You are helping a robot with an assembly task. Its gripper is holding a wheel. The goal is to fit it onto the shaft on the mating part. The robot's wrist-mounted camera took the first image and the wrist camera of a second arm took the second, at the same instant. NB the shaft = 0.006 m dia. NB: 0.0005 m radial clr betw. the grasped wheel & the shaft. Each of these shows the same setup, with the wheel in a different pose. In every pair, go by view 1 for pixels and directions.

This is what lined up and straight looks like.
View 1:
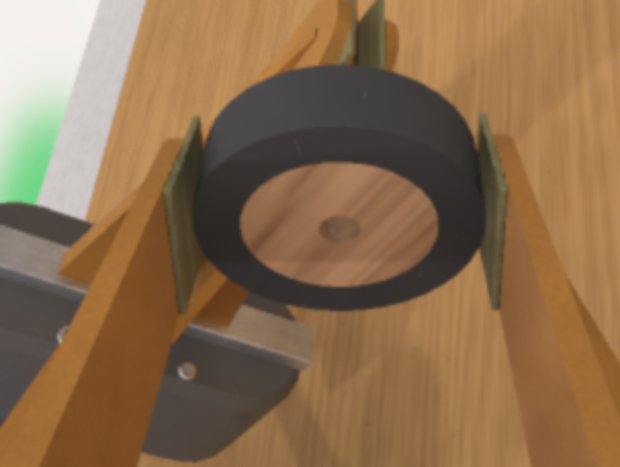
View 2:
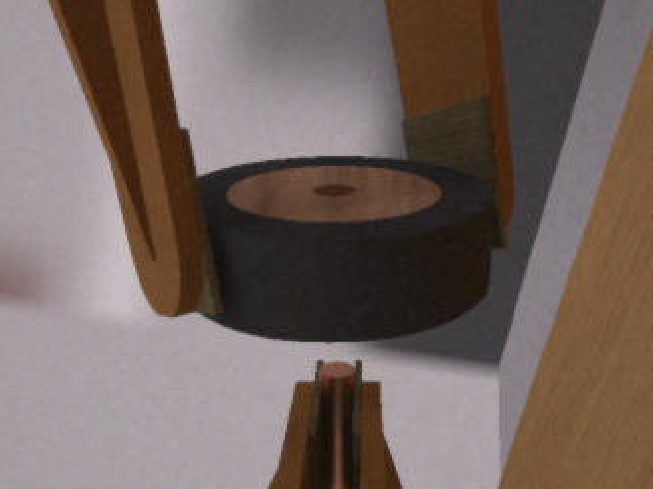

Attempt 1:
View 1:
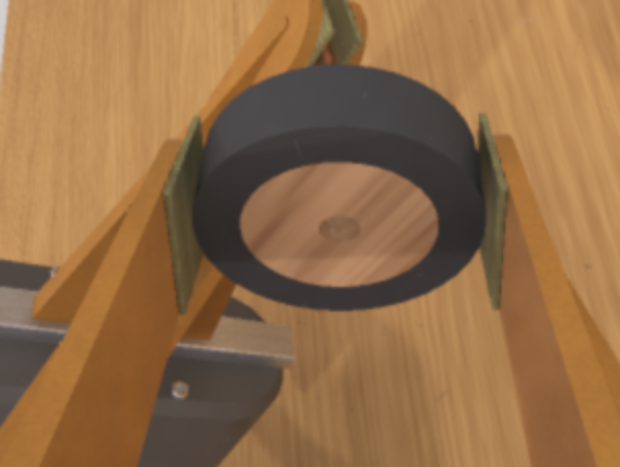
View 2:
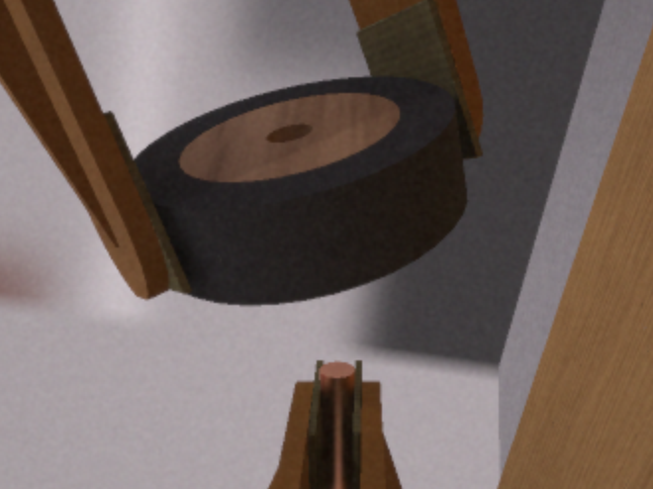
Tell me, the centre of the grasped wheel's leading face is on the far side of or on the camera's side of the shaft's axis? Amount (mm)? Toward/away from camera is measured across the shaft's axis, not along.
Camera's side, 2.4 mm

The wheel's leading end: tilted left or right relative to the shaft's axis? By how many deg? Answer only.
Right, 14 degrees

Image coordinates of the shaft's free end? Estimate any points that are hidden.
[327, 78]

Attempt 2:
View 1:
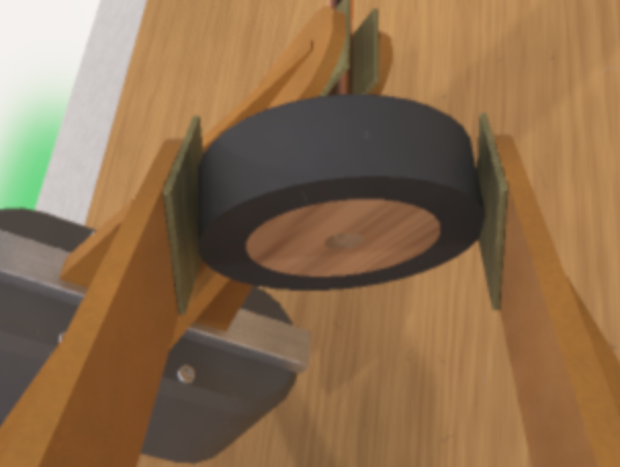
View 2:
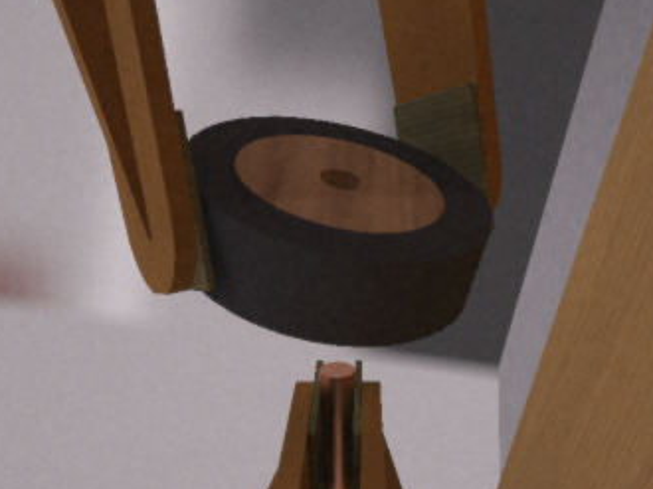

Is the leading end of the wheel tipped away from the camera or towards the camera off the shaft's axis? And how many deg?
Towards, 15 degrees

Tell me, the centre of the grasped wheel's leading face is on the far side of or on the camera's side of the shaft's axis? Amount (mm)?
Camera's side, 4.8 mm

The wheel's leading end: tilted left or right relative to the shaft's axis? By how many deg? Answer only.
Left, 6 degrees

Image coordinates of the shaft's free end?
[337, 112]

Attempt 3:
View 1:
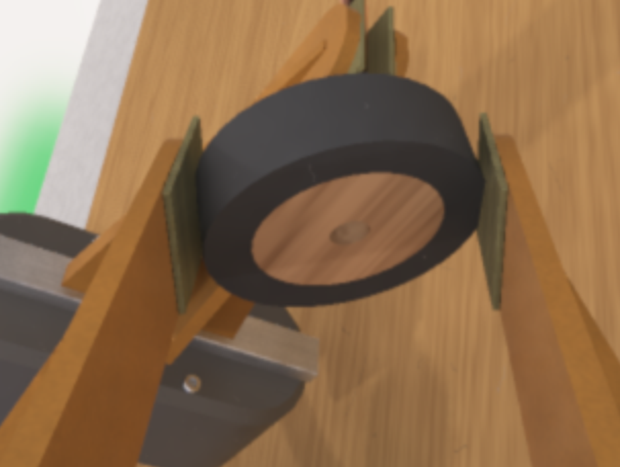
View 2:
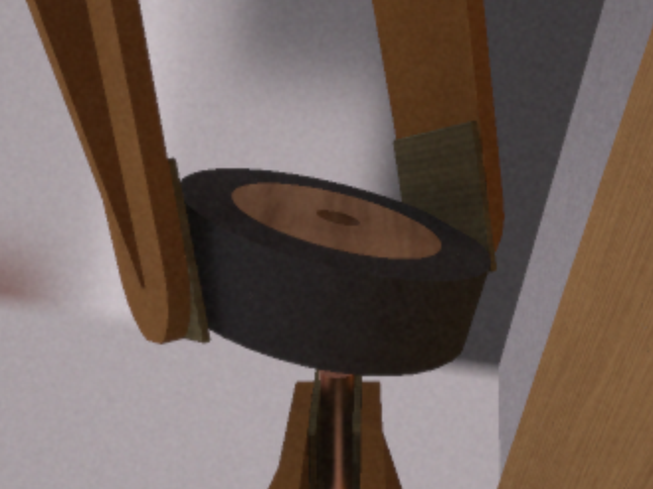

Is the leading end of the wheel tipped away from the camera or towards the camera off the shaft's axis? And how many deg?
Towards, 6 degrees

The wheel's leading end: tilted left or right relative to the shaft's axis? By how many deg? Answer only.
Left, 13 degrees

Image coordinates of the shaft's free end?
[352, 114]

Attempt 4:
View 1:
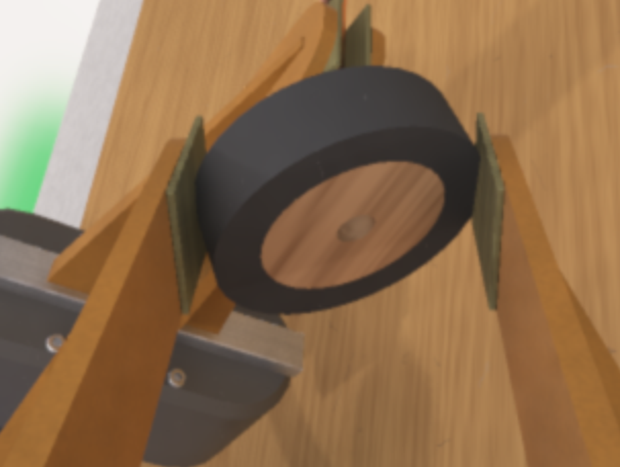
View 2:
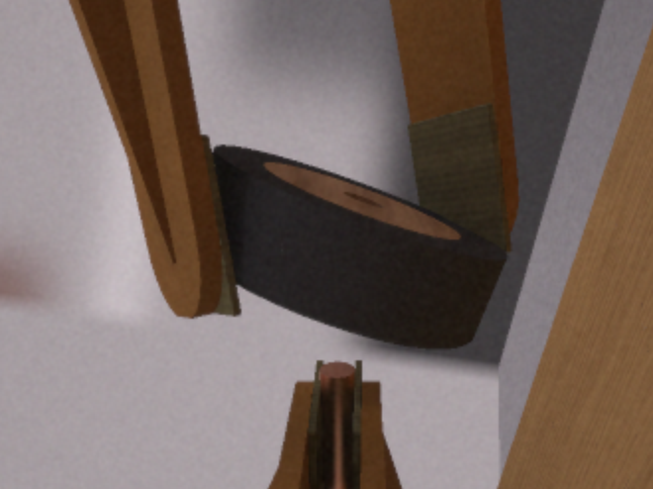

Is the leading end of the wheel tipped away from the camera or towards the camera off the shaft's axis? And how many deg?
Towards, 3 degrees

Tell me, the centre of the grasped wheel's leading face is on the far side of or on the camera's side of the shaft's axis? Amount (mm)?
Camera's side, 1.3 mm

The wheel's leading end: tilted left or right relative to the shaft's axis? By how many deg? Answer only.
Left, 22 degrees

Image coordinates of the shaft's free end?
[328, 110]

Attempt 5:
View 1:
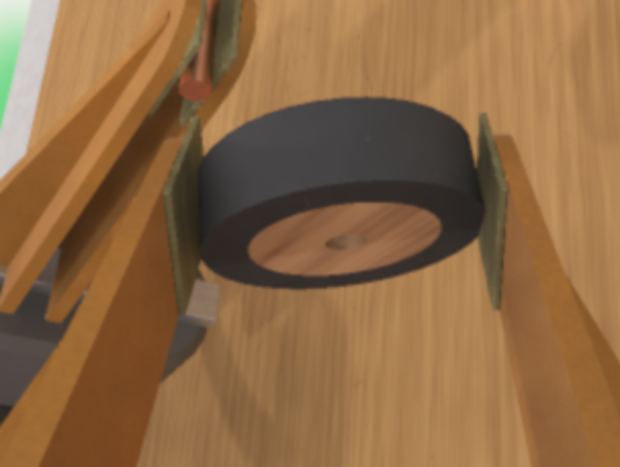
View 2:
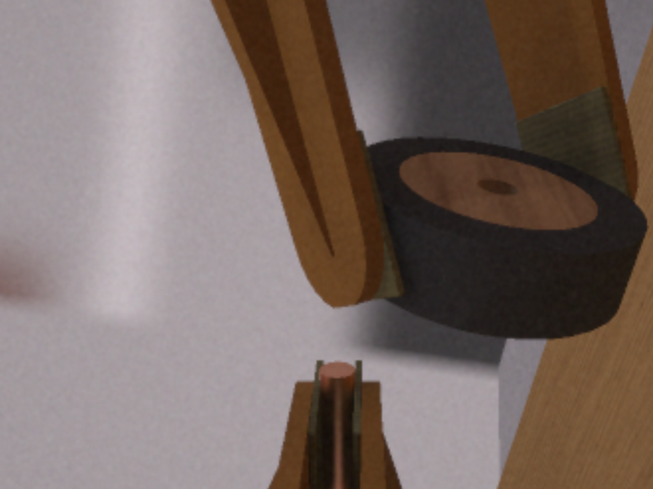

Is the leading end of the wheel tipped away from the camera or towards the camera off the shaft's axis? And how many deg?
Towards, 10 degrees

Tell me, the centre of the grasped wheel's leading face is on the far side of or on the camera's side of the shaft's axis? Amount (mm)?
Far side, 1.7 mm

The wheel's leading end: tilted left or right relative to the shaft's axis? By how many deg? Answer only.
Left, 5 degrees

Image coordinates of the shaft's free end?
[194, 90]
